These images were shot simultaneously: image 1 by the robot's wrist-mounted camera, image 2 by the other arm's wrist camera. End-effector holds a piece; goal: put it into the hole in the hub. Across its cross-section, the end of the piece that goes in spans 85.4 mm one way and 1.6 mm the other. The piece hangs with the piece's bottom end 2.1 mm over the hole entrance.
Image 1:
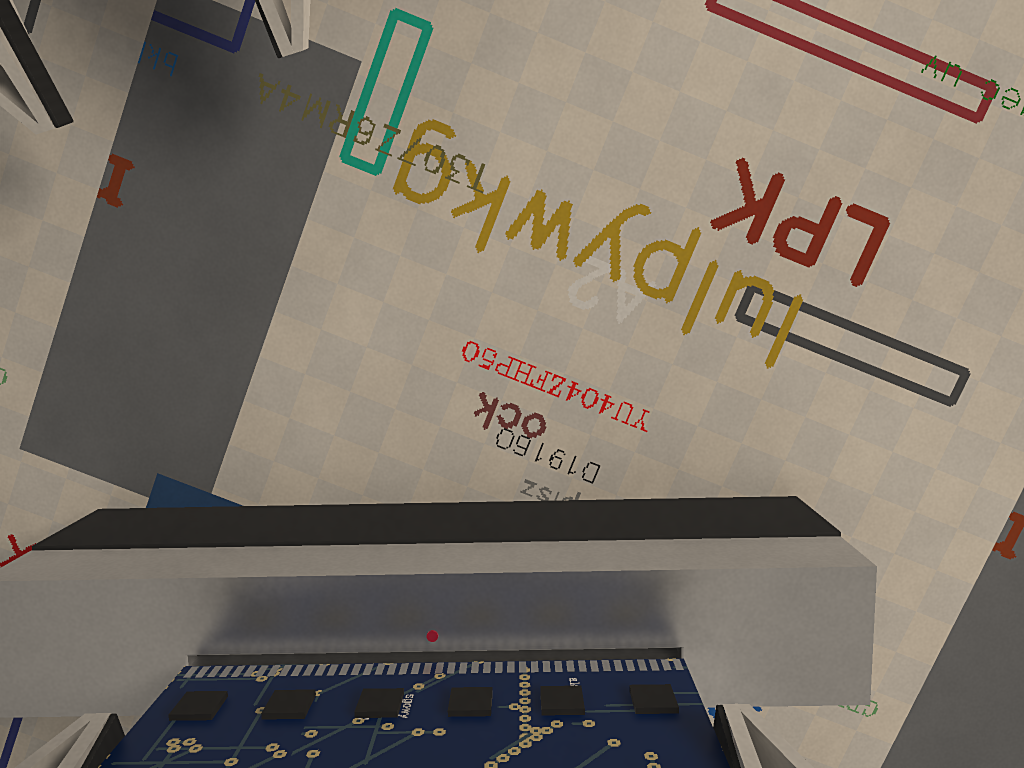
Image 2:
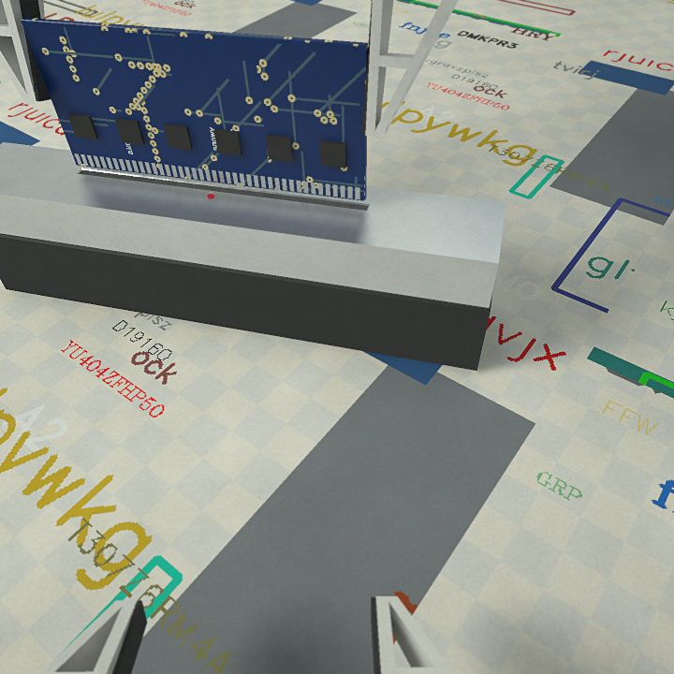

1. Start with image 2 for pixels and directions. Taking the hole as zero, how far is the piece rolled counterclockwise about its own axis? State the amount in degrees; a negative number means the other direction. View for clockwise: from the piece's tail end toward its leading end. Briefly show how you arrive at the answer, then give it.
Across its leading end, its midline runs from [84, 164] to [358, 198]
Matched to the hole, that would run from [84, 164] to [358, 198]
So it's rolled about 0°
Final answer: 0
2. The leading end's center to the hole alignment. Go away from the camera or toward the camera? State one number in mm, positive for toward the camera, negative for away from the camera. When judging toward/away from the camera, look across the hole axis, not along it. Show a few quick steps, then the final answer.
Image 2: leading end at [214, 181], hole at [216, 188]
Image 1: leading end at [433, 666], hole at [433, 658]
Let g be the gap along the axis, d the offset away from image 2's camera, and s the offset to the right in image 2
s ≈ -0.1 mm
In image 2 it looks 2.0 mm out along the axis: 0.84 g + 0.54 d = 2.0
In image 1 it looks 0.3 mm across the axis (right is positive): 0.67 d - 0.74 s = 0.3
Solving: g = 2.2 mm, d = 0.3 mm
Final answer: 0.3
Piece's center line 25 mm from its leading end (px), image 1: [413, 758]
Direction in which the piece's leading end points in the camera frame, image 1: [0.01, -0.14, 0.99]
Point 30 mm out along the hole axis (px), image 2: [195, 82]
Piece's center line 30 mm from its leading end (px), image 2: [193, 73]
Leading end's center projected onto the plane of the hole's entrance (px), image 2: [216, 187]
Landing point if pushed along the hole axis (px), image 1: [434, 659]
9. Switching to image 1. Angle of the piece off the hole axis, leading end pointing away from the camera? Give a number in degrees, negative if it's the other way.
0
